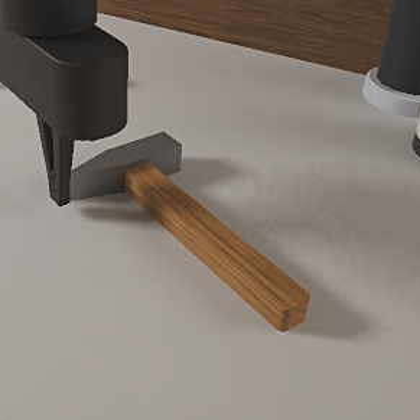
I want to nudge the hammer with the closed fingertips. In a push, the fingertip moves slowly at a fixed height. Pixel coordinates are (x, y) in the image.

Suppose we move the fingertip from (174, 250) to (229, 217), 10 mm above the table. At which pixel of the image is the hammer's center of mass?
(138, 171)

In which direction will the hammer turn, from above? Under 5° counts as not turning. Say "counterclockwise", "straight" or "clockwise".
counterclockwise
